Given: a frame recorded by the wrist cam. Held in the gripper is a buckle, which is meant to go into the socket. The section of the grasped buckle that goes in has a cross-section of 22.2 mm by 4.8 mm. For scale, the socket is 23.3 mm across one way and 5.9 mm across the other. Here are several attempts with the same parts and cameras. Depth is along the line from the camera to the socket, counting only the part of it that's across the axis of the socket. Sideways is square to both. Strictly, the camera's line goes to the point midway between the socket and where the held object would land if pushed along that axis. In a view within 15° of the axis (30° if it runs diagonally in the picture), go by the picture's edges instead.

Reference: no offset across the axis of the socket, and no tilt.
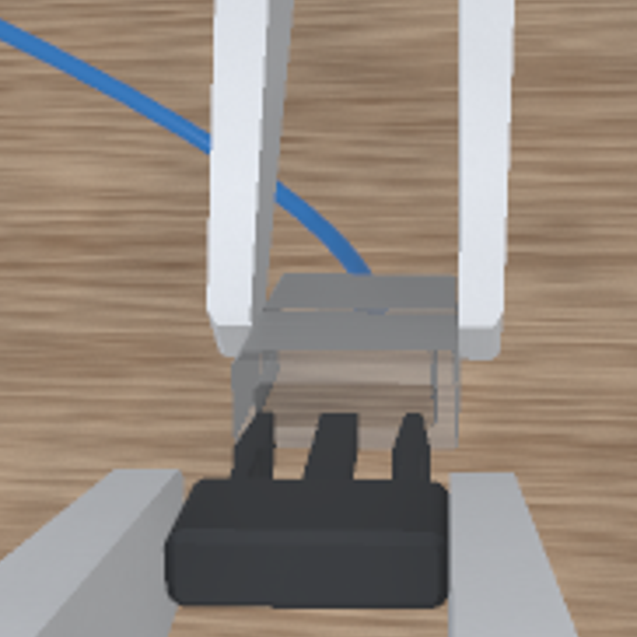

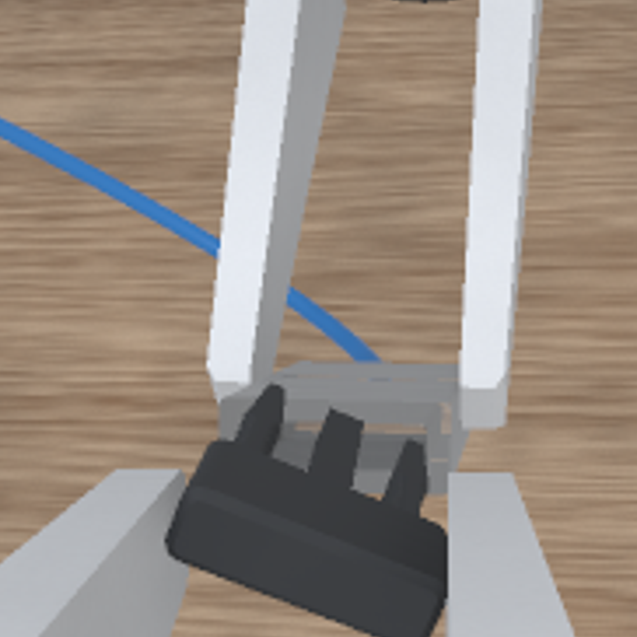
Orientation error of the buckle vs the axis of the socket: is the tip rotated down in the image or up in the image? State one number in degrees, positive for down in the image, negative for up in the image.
-10
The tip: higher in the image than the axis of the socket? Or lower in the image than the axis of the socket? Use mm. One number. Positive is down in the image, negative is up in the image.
-2.6

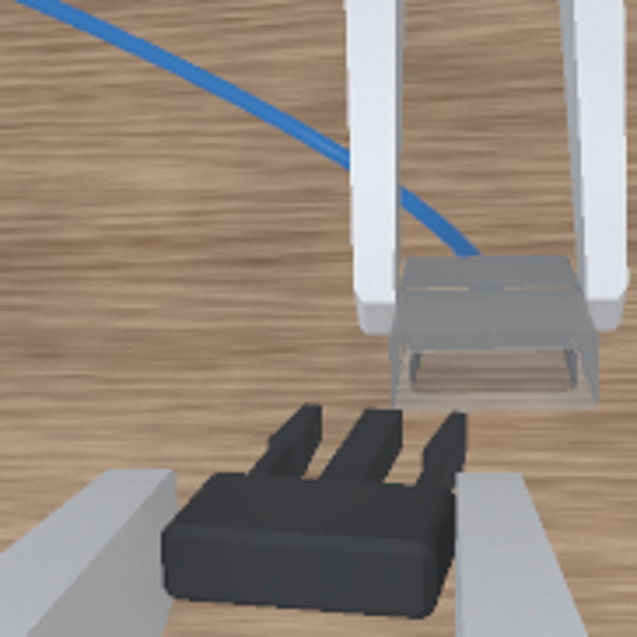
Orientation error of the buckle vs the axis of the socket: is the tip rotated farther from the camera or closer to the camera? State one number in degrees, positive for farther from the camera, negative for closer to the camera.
-2
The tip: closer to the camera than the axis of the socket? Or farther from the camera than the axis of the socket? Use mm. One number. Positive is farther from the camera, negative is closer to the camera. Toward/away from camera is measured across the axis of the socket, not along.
-0.3

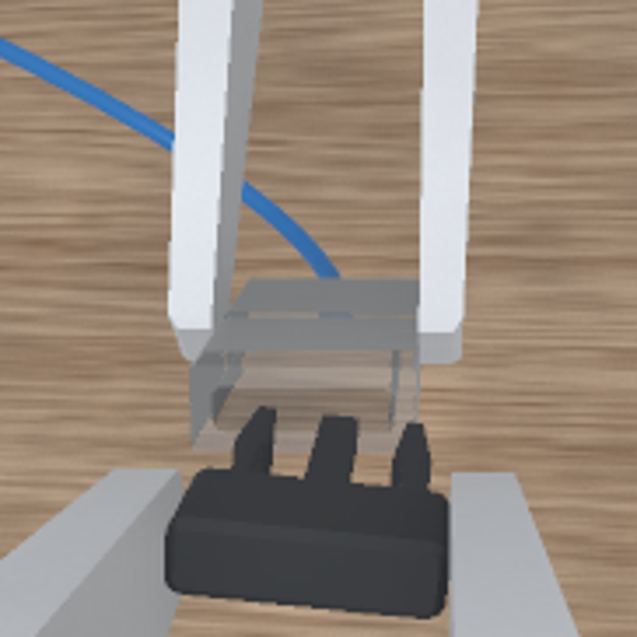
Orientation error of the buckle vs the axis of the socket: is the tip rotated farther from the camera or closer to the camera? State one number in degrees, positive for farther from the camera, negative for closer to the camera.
1
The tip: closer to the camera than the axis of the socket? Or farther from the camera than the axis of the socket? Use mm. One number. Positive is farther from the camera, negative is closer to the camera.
-2.1

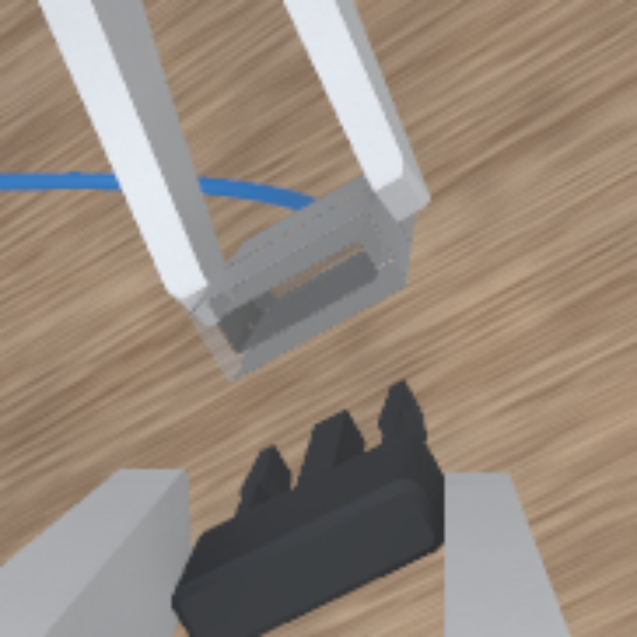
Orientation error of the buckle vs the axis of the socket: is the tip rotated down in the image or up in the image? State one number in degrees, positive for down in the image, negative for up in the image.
0
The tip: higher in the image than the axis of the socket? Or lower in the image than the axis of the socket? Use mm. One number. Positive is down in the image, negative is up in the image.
10.0

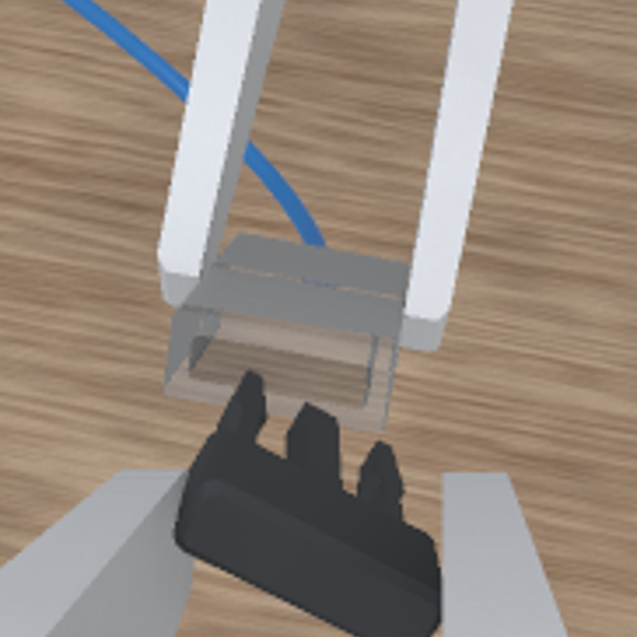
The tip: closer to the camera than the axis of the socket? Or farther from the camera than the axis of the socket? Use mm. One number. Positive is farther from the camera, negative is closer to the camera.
1.0

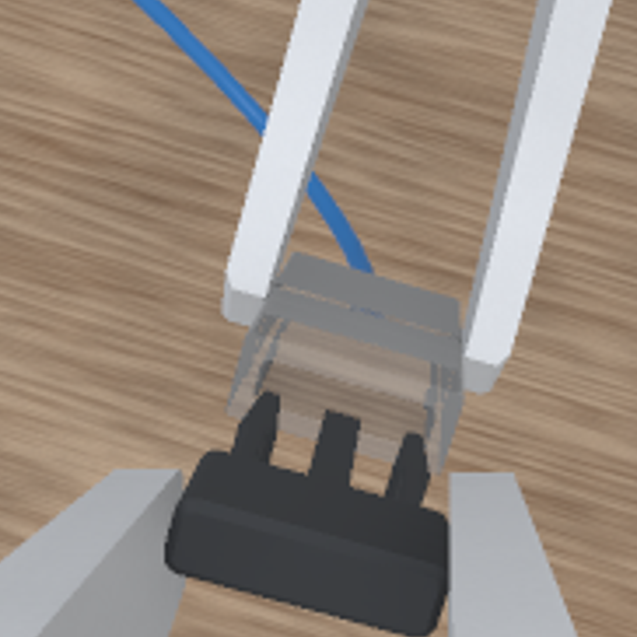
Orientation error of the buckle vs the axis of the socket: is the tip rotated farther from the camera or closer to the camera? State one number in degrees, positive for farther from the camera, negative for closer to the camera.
0
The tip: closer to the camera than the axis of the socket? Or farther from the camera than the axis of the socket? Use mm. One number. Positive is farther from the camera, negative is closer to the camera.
0.0

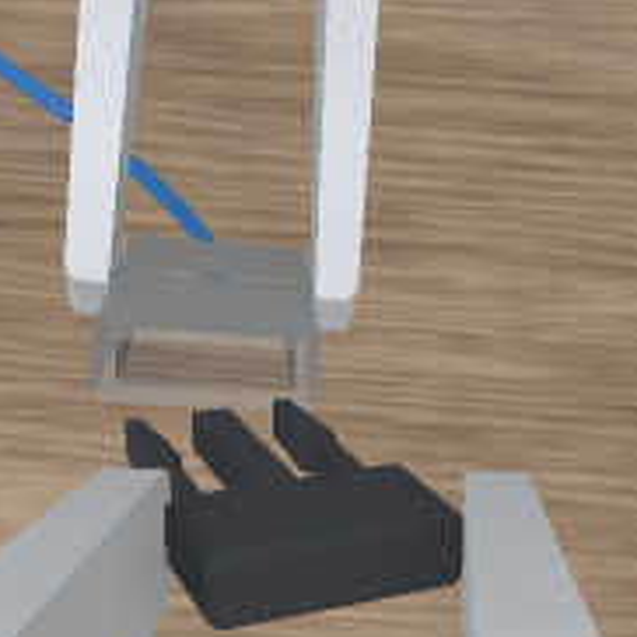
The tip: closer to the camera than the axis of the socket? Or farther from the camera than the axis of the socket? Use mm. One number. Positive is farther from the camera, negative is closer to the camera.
1.9
